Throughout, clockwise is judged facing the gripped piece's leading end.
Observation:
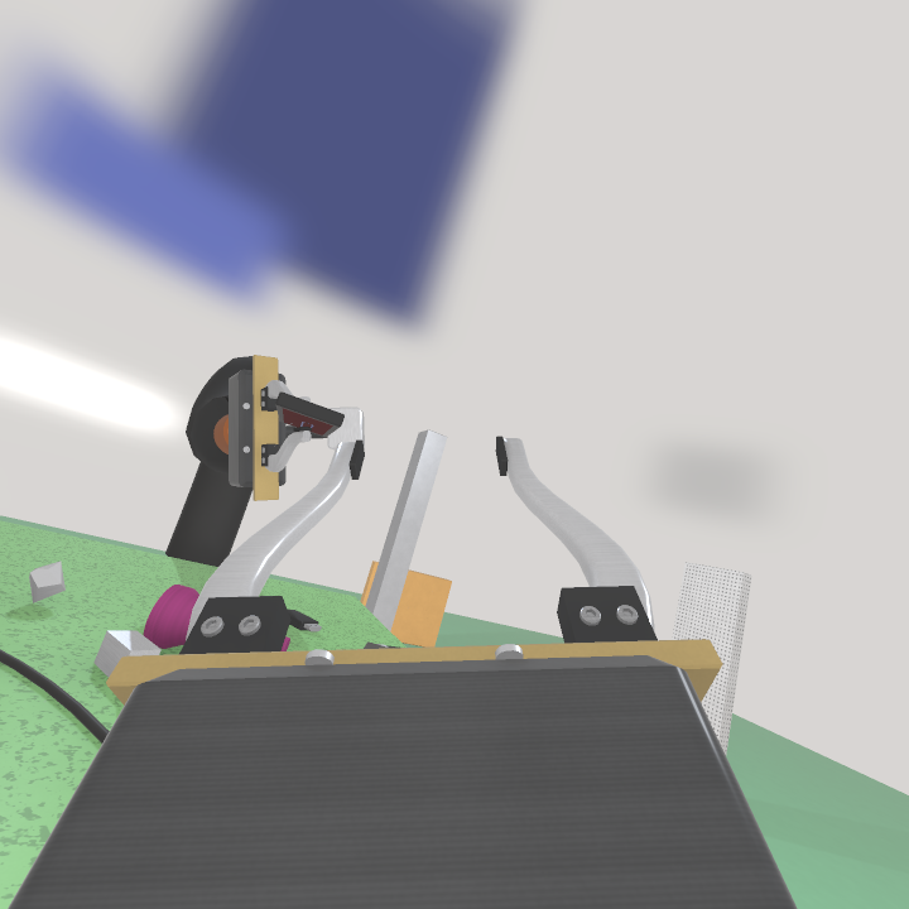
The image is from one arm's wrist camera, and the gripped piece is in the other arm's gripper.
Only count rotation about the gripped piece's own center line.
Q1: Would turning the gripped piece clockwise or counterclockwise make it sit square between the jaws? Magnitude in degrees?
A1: counterclockwise, 19°
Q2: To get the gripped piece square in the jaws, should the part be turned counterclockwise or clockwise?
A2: counterclockwise
